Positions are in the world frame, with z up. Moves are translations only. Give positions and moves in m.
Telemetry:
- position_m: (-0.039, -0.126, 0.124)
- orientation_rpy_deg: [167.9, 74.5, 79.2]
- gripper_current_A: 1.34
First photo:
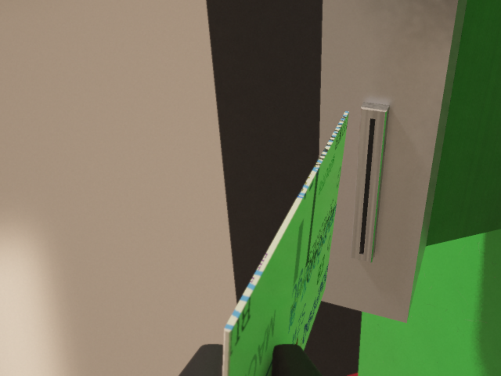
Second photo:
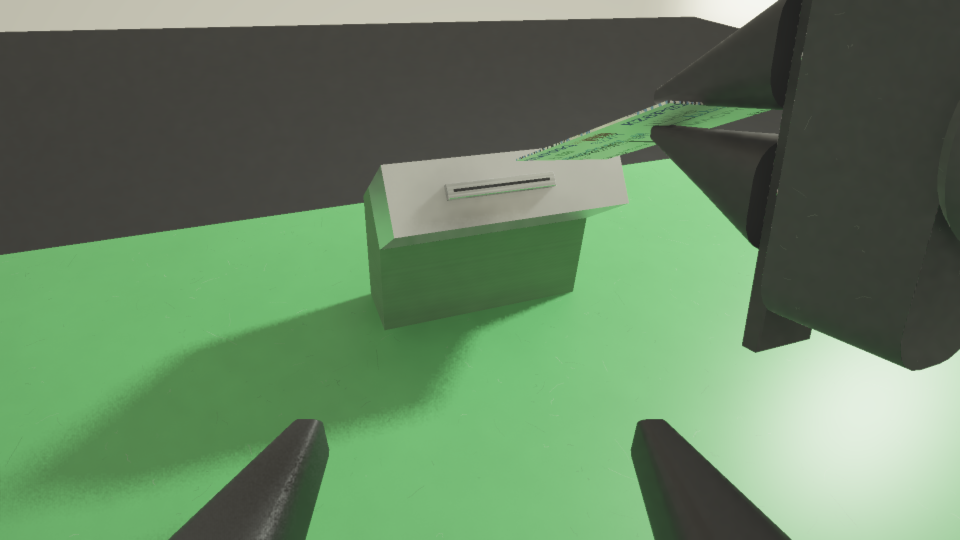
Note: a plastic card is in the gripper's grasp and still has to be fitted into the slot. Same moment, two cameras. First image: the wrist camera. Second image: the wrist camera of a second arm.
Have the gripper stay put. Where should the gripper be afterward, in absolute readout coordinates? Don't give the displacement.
(-0.039, -0.126, 0.124)
